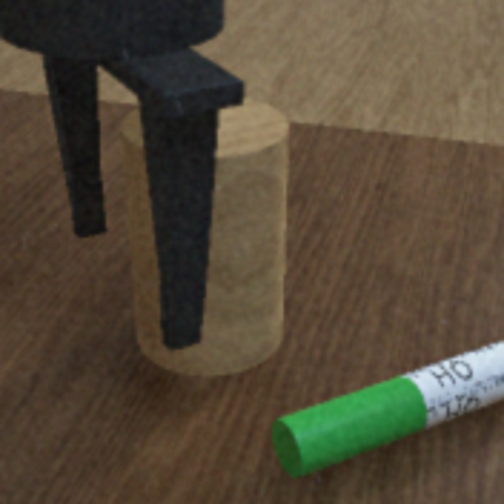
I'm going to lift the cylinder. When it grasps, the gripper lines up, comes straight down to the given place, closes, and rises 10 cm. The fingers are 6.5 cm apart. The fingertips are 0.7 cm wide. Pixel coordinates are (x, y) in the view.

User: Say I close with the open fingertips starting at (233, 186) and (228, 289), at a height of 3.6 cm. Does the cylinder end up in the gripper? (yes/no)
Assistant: yes
